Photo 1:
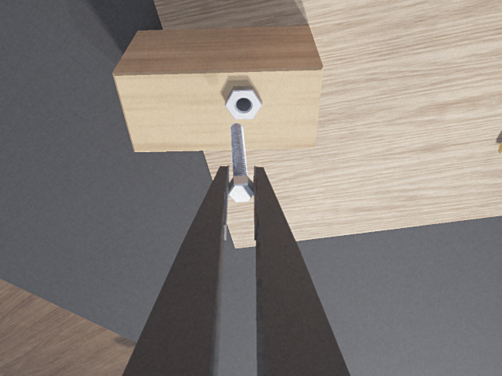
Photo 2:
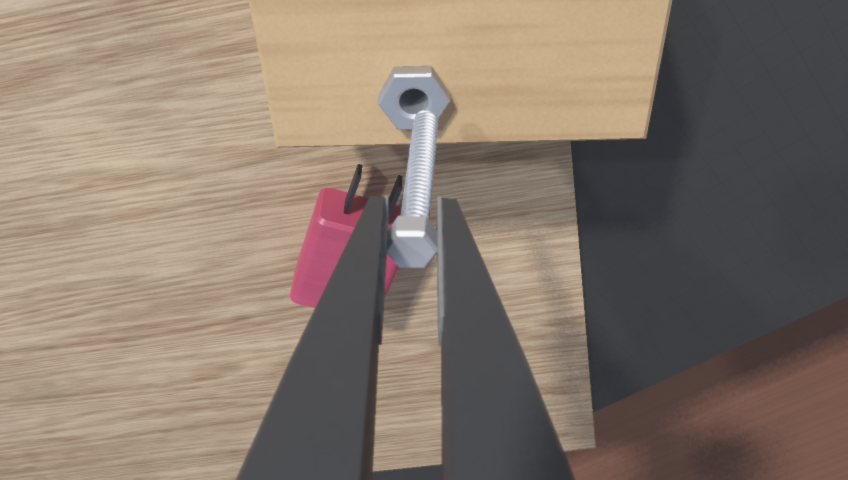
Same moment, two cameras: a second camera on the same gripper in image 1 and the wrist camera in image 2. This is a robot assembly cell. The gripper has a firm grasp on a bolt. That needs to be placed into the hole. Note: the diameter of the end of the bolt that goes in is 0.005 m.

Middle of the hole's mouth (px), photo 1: (243, 105)
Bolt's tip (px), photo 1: (236, 127)
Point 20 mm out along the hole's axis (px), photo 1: (243, 132)
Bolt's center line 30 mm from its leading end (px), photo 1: (240, 176)
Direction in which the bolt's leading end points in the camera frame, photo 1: [-0.06, -0.66, 0.75]
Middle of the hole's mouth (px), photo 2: (413, 103)
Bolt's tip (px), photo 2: (426, 120)
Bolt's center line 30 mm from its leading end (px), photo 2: (415, 216)
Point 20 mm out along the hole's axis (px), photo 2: (412, 157)
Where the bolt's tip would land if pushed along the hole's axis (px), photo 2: (426, 89)
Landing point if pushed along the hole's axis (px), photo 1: (237, 112)
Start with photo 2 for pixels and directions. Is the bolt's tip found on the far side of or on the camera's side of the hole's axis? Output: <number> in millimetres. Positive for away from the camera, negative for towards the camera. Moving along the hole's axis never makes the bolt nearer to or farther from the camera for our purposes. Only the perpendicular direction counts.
-3.4
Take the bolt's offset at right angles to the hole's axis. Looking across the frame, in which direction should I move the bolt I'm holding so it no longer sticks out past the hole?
To the left.
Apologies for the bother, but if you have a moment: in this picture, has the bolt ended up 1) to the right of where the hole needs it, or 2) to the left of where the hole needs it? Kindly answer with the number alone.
1
